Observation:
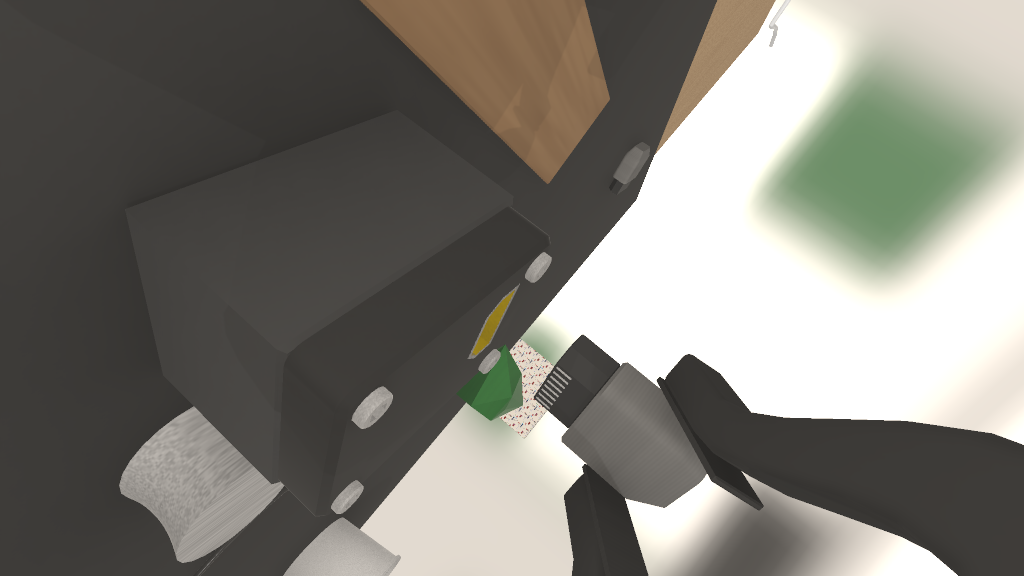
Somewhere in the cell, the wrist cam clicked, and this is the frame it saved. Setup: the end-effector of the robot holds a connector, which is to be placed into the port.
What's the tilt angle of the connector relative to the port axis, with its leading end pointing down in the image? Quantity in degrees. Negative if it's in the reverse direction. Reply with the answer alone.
-1

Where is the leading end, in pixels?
(554, 370)

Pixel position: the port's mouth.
(490, 327)

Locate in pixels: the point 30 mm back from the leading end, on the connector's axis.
(678, 475)

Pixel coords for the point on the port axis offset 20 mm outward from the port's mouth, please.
(567, 389)

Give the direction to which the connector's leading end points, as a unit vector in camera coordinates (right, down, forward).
[-0.75, -0.62, 0.23]

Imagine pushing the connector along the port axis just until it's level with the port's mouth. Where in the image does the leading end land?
(493, 321)
